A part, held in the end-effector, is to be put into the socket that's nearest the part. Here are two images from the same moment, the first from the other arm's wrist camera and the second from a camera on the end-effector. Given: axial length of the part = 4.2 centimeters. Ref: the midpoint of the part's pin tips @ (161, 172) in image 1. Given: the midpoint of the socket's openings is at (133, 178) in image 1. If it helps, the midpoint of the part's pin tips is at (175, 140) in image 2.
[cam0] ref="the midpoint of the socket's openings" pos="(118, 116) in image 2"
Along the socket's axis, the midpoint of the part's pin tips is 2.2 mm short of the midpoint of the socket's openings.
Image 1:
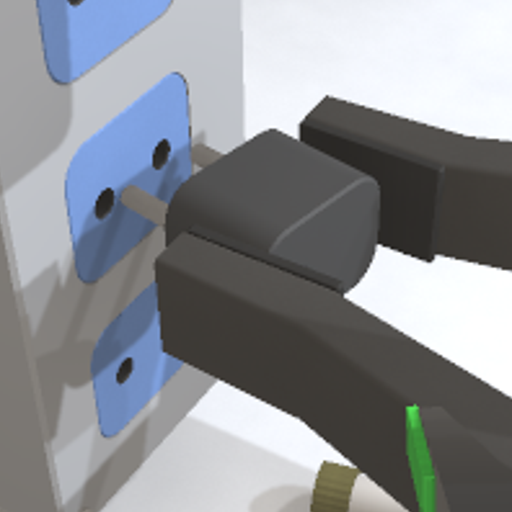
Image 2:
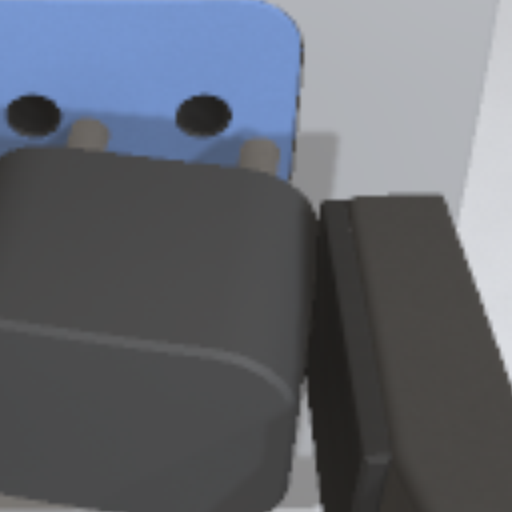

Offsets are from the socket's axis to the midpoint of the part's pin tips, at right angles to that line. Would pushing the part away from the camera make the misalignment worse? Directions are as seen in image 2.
Yes
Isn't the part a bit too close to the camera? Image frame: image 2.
No
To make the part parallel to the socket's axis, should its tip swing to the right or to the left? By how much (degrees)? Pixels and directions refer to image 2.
11° left
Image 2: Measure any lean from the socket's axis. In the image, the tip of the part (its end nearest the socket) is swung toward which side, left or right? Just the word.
right
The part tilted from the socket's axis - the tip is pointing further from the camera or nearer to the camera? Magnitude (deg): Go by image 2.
1° further
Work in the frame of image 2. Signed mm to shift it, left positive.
6 mm
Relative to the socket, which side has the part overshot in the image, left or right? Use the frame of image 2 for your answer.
Right
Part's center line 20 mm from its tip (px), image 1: (235, 213)
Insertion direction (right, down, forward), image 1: [-0.87, -0.37, 0.33]
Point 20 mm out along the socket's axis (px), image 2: (118, 241)
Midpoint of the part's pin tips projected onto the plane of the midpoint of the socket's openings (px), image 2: (175, 127)
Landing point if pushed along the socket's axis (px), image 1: (152, 169)
